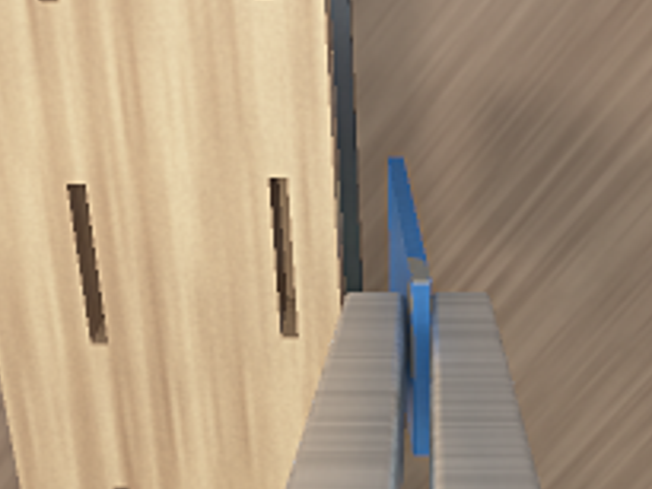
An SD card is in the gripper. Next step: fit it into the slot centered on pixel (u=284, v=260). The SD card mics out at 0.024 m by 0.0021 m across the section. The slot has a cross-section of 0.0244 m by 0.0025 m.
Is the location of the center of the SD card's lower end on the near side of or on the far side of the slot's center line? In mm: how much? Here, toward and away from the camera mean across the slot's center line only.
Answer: near side, 5.4 mm
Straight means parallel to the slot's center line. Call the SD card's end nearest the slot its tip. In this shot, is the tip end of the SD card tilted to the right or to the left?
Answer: It's tilted to the left.
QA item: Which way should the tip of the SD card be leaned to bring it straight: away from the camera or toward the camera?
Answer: The tip should be leaned 6° away from the camera.
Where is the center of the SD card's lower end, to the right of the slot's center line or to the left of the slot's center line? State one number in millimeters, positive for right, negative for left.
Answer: +15.2
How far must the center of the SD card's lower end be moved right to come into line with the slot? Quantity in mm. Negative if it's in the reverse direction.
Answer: -15.2
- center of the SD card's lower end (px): (396,236)
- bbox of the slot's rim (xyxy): [268, 177, 298, 338]
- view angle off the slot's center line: 25°
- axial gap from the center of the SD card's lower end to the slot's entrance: 1.4 mm
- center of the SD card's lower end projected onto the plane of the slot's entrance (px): (396,232)
